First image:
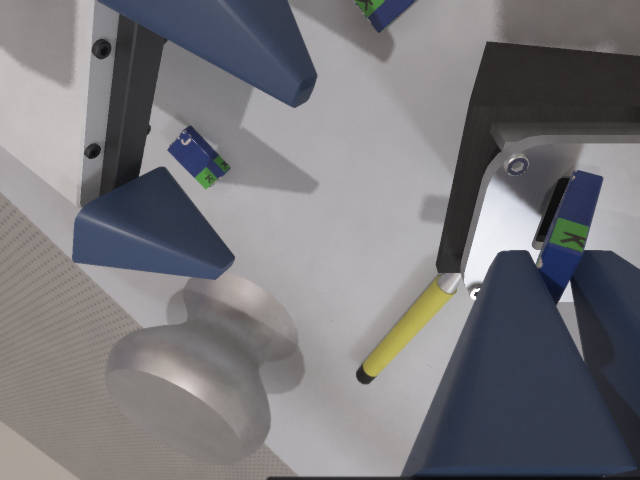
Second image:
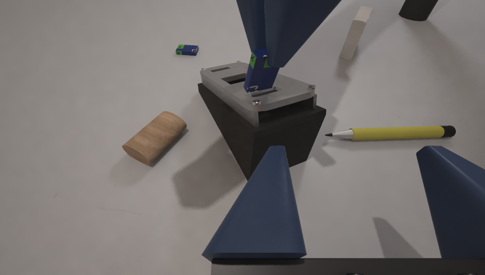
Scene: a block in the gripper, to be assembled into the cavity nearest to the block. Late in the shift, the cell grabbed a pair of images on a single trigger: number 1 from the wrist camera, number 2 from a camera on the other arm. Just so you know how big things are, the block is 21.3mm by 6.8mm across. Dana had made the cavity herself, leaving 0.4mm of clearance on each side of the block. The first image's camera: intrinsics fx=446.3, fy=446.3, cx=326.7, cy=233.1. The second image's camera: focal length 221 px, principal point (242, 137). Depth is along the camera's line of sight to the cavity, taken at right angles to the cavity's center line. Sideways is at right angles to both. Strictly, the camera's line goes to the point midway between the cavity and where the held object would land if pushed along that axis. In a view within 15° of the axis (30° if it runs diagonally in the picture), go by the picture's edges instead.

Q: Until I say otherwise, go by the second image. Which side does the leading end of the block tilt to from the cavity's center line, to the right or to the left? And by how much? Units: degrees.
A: left, 17°
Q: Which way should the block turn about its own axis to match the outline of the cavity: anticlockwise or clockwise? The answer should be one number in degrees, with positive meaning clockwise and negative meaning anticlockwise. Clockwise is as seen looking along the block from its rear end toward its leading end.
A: 0
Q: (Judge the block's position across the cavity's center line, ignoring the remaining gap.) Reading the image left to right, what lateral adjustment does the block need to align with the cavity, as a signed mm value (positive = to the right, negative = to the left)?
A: +5 mm
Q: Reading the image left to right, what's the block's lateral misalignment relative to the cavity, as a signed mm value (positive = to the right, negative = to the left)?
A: -5 mm
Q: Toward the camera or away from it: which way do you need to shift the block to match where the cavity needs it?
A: Away
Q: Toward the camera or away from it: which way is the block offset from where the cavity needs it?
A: Toward
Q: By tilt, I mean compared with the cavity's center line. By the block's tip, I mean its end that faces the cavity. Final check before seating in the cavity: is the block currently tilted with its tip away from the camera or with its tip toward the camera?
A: It is tilted with its tip 27° away from the camera.
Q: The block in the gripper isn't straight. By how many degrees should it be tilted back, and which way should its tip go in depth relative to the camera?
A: 27°, tip toward the camera
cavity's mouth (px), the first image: (562, 215)
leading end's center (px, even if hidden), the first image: (574, 205)
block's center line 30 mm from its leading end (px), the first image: (549, 280)
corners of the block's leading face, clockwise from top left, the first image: (576, 170), (601, 177), (572, 237), (550, 230)
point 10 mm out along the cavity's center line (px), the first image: (578, 238)
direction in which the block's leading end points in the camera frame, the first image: [0.52, -0.58, 0.62]
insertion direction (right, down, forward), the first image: [0.00, -0.63, 0.78]
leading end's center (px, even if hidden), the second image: (257, 87)
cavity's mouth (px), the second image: (265, 91)
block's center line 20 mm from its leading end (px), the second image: (264, 66)
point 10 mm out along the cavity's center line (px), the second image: (264, 78)
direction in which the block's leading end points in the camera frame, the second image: [-0.17, 0.53, 0.83]
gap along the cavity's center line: 5 mm
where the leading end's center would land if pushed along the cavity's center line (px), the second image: (258, 94)
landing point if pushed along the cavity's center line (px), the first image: (566, 195)
